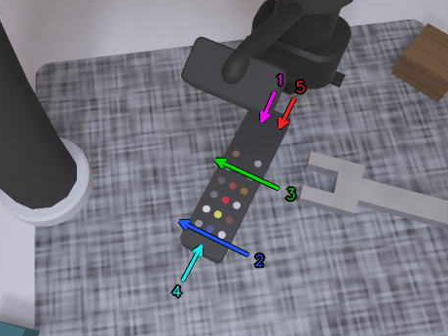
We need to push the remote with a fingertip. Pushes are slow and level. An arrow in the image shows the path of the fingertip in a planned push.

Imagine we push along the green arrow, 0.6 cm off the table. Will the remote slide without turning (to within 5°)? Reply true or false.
false
